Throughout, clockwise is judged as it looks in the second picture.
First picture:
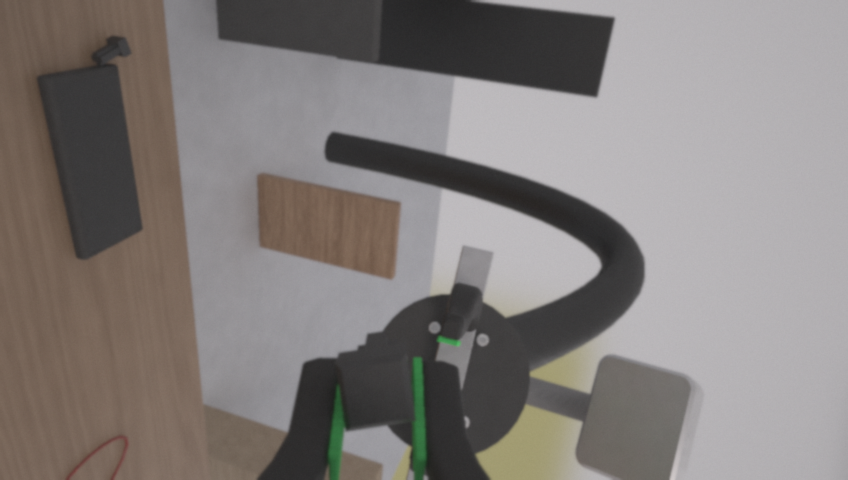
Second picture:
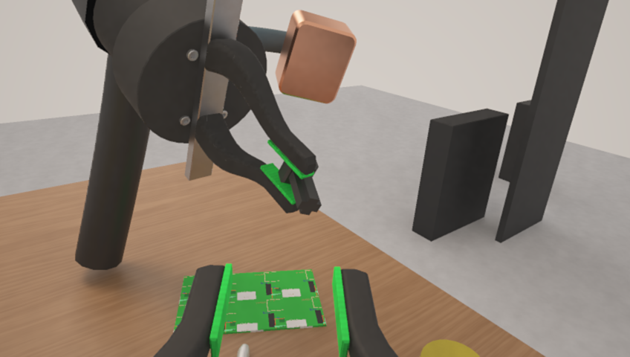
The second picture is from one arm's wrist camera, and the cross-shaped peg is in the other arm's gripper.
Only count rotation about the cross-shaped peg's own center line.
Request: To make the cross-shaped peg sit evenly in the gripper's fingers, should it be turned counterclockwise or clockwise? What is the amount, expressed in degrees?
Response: 10.6° counterclockwise
